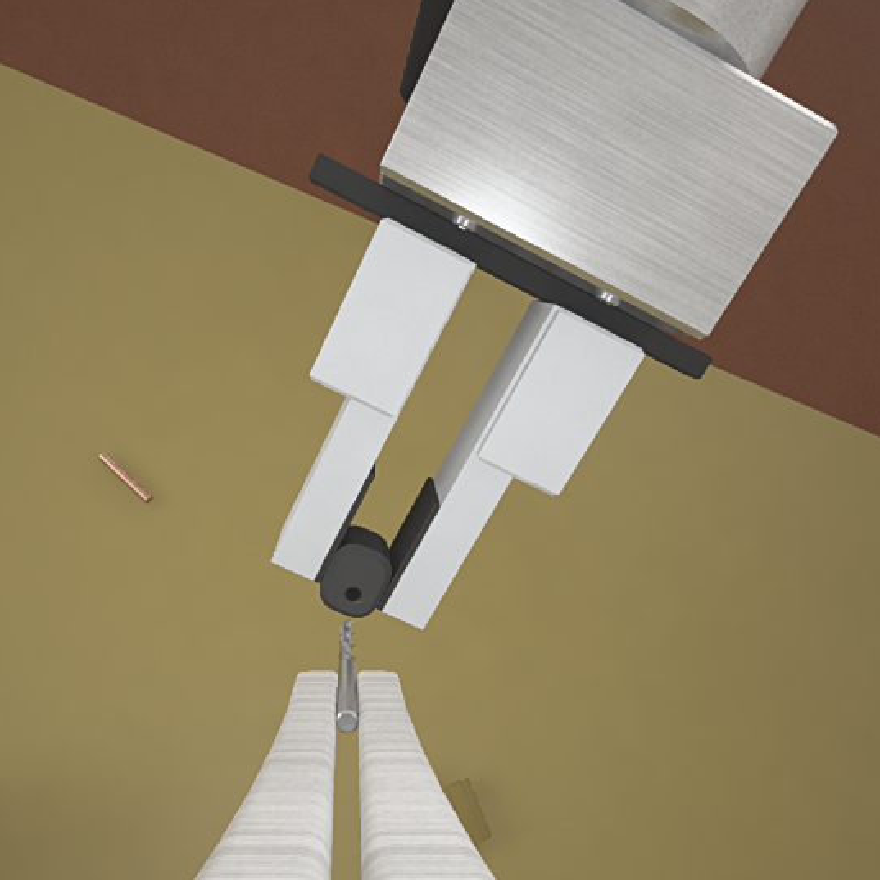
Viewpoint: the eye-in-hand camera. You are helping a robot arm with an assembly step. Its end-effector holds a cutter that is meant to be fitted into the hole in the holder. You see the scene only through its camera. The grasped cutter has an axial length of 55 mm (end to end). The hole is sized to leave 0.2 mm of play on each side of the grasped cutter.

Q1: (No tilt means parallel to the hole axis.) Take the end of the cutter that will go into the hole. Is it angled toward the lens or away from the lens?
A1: Away from the lens

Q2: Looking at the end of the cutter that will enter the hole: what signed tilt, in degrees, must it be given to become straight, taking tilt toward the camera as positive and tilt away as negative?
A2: 11°

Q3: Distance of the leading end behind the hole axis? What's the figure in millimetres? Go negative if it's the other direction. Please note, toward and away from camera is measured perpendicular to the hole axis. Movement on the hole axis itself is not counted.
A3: -0.4

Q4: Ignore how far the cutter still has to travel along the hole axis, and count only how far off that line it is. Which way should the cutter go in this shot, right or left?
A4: It should go right.

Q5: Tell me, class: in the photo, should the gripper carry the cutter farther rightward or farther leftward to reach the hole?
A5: It should carry it farther rightward.
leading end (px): (347, 624)
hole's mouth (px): (353, 595)
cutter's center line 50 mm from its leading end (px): (347, 710)
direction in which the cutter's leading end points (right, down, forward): [0.00, -0.05, 1.00]
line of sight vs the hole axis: 24°
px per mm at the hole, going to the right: 3.9
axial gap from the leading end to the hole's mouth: 17.5 mm
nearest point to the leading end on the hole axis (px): (353, 626)
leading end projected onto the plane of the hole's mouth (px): (347, 593)
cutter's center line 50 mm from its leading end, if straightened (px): (345, 767)
